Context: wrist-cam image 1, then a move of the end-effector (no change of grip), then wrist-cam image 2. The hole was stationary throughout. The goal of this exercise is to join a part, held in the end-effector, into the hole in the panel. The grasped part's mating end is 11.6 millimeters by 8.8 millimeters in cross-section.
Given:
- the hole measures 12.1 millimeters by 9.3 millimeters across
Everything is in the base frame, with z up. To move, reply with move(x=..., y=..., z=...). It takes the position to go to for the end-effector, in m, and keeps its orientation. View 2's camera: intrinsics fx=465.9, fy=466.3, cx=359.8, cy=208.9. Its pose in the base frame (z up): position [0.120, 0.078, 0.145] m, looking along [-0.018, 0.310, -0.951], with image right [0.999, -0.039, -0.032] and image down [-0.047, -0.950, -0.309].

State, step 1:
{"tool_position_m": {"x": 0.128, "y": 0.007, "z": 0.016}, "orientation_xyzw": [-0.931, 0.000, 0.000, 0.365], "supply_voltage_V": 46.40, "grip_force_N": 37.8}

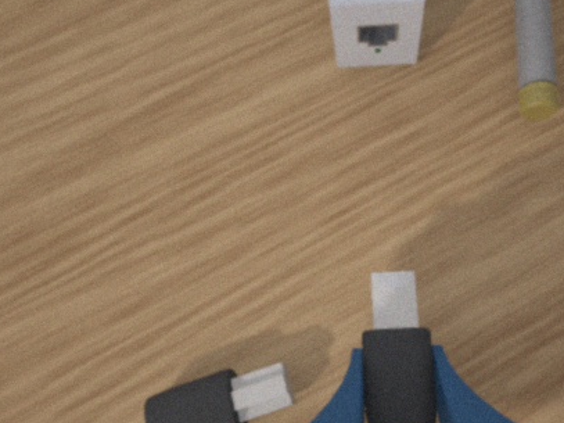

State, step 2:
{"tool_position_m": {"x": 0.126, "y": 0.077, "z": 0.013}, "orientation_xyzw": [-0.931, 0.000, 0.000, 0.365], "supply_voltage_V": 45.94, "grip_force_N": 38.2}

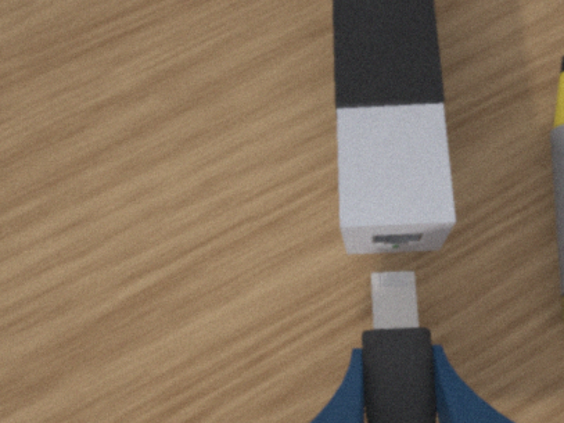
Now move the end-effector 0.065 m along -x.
move(x=0.061, y=0.077, z=0.013)

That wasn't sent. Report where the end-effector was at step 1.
{"x": 0.128, "y": 0.007, "z": 0.016}
